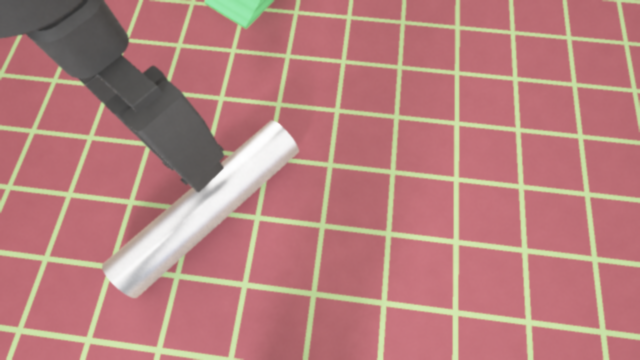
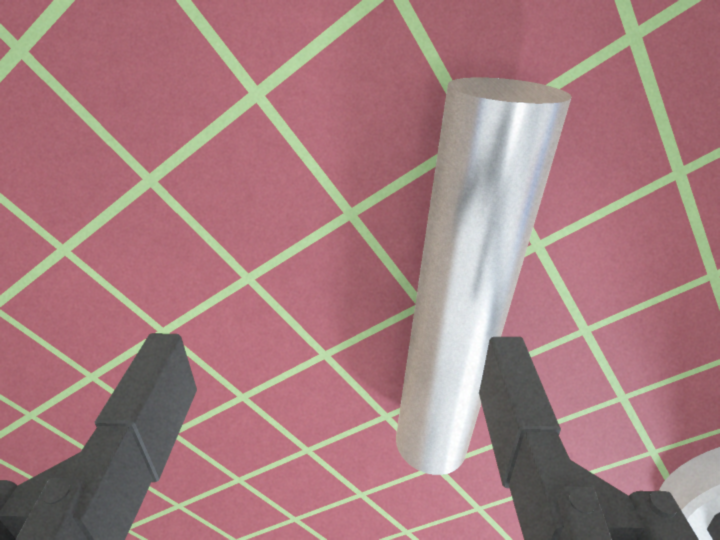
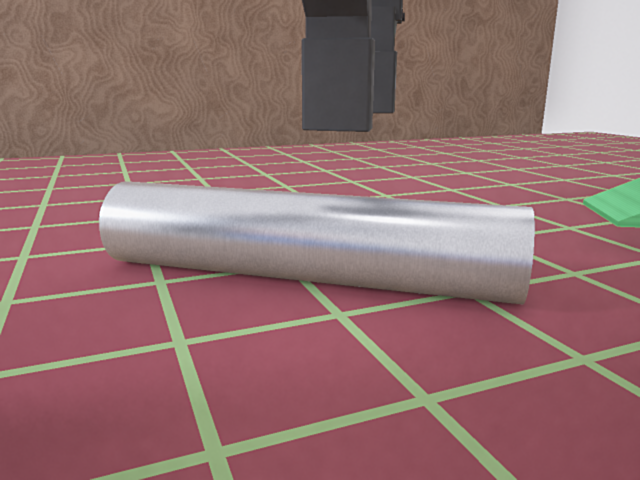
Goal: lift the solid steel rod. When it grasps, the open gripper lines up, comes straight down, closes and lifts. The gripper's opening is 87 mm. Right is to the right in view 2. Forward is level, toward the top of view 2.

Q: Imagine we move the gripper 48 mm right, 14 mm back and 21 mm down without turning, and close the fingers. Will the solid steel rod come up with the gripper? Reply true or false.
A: false

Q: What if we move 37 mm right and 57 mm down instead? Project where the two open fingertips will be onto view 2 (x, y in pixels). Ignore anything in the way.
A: (328, 262) and (545, 263)

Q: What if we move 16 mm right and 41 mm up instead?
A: (197, 500) and (596, 507)

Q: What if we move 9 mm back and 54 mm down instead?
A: (239, 285) and (452, 286)
